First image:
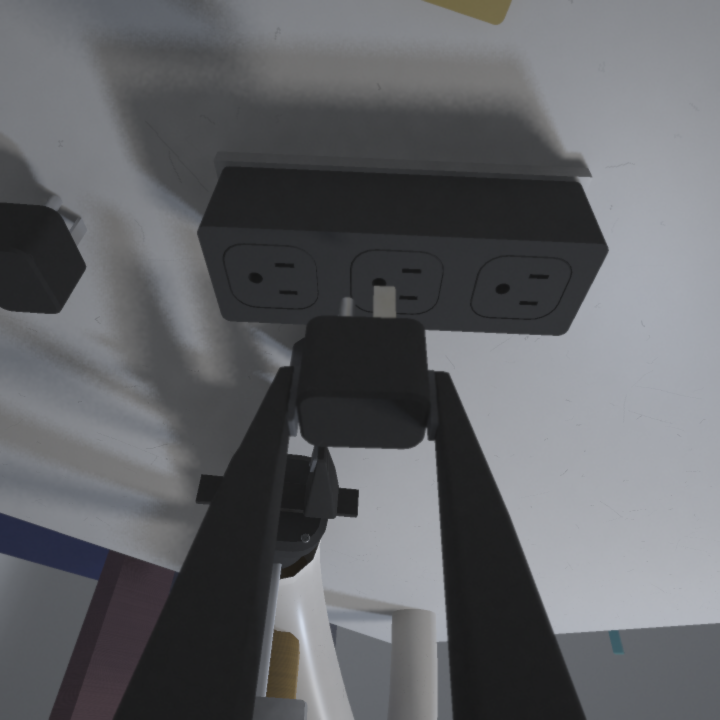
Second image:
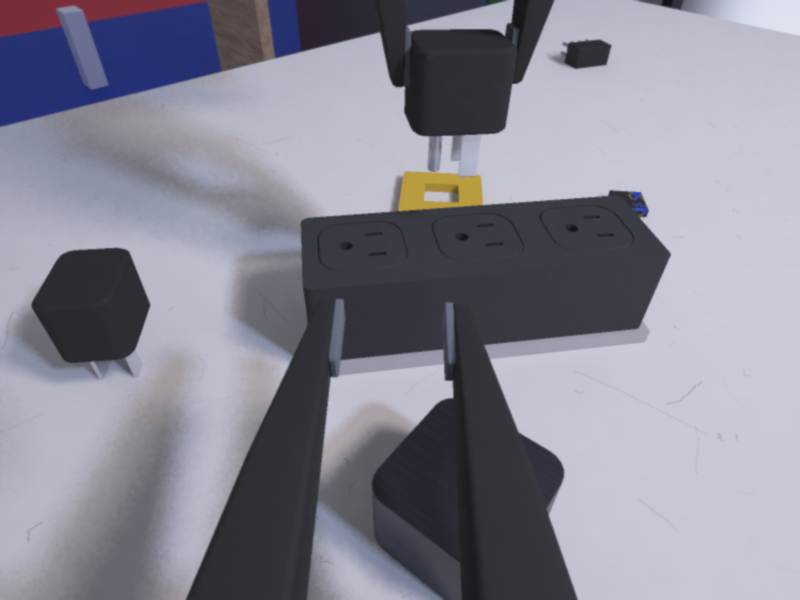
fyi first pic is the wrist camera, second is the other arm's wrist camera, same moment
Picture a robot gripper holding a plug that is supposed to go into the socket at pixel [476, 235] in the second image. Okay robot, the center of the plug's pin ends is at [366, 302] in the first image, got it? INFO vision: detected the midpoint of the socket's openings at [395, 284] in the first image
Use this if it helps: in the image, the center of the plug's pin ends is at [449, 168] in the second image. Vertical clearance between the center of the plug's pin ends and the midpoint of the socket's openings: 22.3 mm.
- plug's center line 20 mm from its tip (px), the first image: [365, 351]
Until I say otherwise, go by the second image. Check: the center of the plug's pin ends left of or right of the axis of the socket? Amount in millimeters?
12.8 mm left
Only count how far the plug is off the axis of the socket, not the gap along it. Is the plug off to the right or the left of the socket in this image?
The left
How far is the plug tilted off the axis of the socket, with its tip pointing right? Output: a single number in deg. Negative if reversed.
0
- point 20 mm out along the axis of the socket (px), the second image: [482, 189]
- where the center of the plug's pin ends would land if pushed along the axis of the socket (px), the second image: [445, 220]
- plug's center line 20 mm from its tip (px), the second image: [454, 115]
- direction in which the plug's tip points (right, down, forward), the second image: [-0.02, 0.76, 0.65]
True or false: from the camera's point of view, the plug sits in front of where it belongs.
False
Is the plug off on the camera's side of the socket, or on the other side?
the other side
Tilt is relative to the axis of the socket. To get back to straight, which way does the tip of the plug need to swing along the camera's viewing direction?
Away from the camera
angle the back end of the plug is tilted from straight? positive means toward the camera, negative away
-2°
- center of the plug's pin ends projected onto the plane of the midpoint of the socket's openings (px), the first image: [369, 255]
